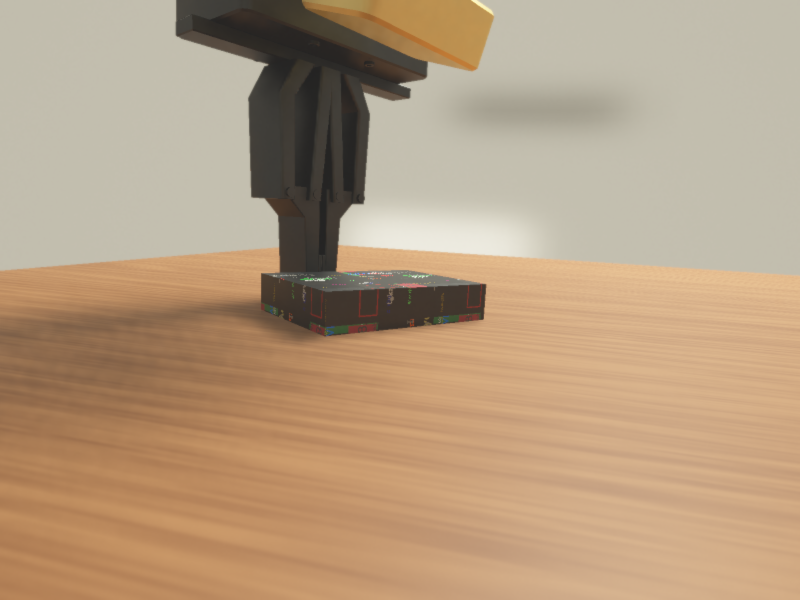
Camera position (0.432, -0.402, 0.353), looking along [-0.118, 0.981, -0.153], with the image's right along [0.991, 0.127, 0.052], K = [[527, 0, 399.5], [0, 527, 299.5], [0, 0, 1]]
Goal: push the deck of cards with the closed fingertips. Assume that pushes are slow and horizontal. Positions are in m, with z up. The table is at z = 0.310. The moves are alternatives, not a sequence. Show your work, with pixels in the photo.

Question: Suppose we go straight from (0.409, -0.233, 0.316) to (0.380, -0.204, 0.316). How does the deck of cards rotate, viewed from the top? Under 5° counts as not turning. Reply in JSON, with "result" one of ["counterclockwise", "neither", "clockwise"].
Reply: Center of mass: (373, 296)
Path: (391, 332) to (329, 311)
Looking along the push, its line passes 0.031 m left of the center of mass.
Pushing on the left turns it clockwise.
Answer: {"result": "clockwise"}

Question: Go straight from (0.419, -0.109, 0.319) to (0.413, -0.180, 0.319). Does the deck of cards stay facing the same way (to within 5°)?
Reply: Center of mass: (373, 296)
Path: (439, 282) to (419, 301)
Looking along the push, its line passes 0.022 m left of the center of mass.
Pushing on the left turns it clockwise.
Answer: No.
